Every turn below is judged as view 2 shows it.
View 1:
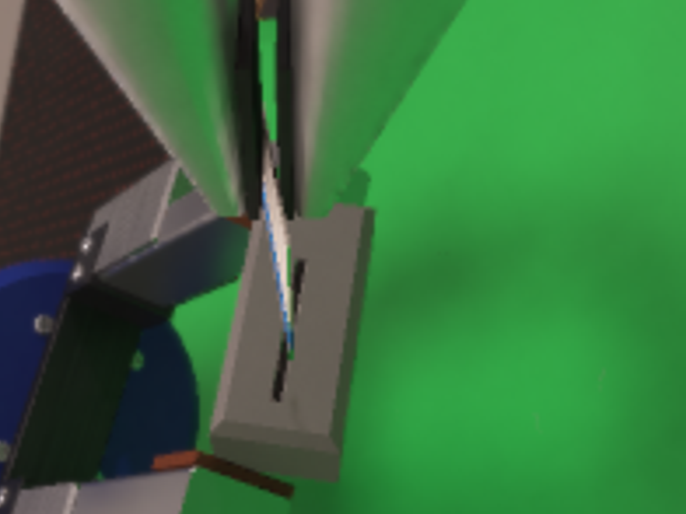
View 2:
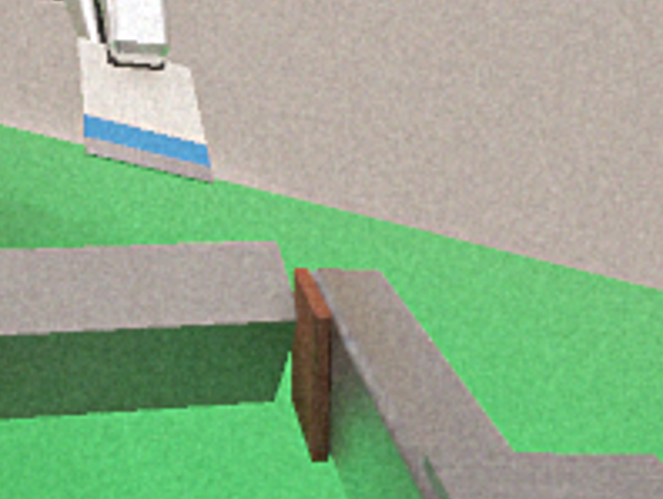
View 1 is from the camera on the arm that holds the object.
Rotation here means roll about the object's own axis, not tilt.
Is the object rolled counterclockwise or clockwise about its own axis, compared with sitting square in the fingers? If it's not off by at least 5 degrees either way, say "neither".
clockwise
